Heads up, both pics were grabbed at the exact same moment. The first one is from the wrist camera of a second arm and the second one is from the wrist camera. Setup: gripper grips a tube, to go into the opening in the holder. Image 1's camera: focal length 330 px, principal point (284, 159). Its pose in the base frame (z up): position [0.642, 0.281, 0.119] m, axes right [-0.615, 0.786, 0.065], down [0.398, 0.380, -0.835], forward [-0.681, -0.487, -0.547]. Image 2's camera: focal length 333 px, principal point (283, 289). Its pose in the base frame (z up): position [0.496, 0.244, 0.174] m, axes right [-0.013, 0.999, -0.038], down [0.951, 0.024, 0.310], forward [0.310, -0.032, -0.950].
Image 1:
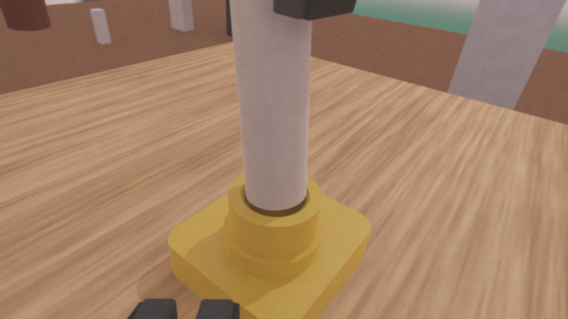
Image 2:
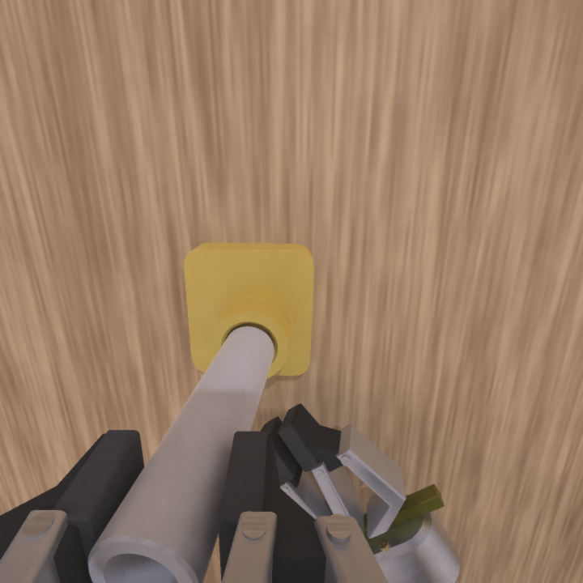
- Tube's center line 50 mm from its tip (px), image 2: (212, 429)
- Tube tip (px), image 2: (249, 349)
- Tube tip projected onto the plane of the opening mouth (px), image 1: (275, 193)
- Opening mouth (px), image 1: (275, 193)
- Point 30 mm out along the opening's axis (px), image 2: (238, 387)
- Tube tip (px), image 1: (276, 191)
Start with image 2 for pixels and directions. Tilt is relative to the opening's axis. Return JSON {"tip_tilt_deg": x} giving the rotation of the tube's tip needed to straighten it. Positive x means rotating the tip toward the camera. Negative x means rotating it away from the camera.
{"tip_tilt_deg": -2}
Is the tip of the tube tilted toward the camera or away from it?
toward
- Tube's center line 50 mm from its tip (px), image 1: (272, 50)
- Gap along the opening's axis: 1.1 mm
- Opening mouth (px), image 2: (249, 347)
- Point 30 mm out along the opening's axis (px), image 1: (280, 119)
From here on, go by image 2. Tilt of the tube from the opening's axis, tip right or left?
Right
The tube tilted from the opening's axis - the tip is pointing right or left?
Right
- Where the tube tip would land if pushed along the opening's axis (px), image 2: (250, 348)
